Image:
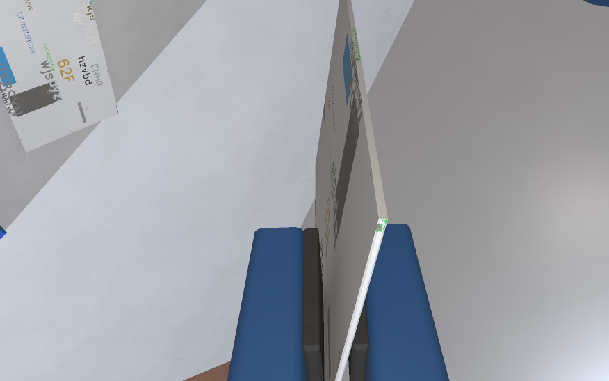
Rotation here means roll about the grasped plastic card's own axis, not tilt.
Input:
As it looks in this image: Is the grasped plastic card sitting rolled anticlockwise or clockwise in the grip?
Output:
Clockwise
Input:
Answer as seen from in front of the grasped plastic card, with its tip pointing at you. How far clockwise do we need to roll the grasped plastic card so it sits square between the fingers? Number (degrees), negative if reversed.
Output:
10
